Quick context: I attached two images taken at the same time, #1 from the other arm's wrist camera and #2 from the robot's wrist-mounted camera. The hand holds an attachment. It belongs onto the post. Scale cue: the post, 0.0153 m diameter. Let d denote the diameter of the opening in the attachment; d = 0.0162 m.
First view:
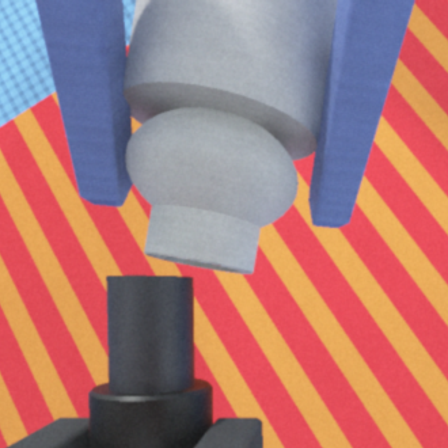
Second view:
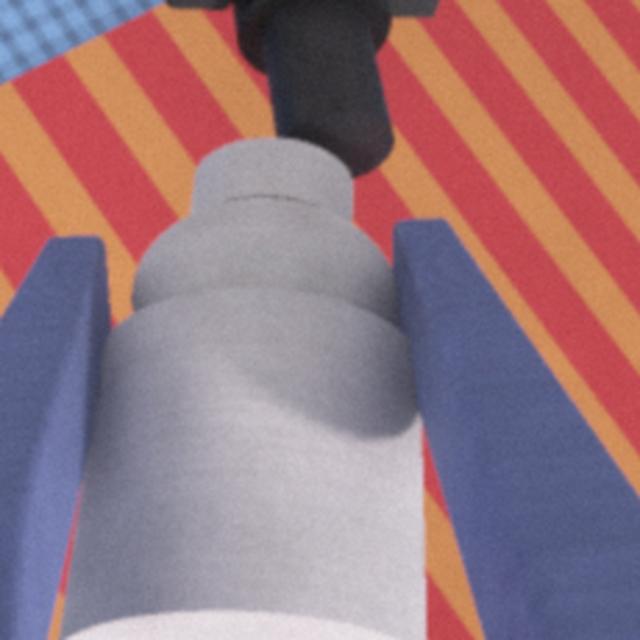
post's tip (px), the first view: [150, 276]
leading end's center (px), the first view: [199, 264]
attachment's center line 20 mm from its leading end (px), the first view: [216, 161]
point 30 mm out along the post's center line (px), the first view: [148, 110]
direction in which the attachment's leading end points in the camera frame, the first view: [-0.17, 0.99, 0.02]
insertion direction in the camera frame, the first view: [0.00, 1.00, 0.05]
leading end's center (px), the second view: [273, 184]
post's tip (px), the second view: [337, 148]
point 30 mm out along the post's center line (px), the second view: [376, 354]
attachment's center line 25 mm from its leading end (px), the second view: [262, 359]
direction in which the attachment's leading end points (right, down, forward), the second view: [0.01, -0.79, 0.62]
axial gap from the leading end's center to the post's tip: 2.5 mm
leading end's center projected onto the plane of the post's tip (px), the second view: [271, 168]
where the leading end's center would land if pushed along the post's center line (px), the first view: [199, 277]

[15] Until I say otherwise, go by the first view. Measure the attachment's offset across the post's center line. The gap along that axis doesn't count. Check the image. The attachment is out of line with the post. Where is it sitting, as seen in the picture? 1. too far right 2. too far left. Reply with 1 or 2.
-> 1

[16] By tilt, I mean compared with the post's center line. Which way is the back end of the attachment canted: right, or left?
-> It's canted right.

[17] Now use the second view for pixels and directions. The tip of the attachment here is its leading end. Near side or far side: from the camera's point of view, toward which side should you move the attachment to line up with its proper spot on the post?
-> Near side
